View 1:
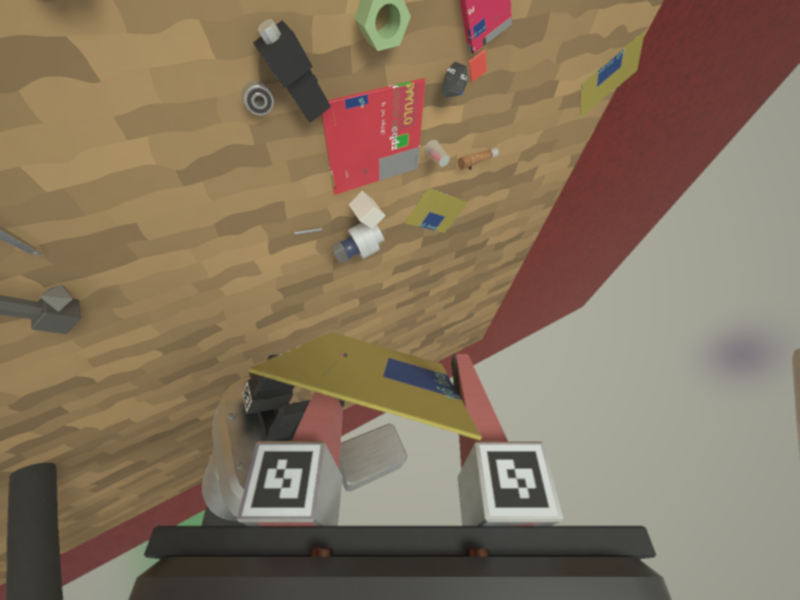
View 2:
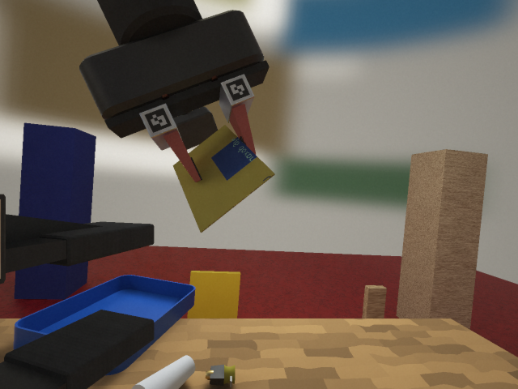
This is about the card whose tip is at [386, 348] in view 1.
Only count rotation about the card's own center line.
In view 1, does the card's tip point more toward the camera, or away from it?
Away
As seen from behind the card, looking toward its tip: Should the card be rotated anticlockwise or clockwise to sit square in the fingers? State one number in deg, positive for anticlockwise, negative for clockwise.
16
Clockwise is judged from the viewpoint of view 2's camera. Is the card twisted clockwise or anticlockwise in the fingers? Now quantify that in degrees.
Anticlockwise, 16°
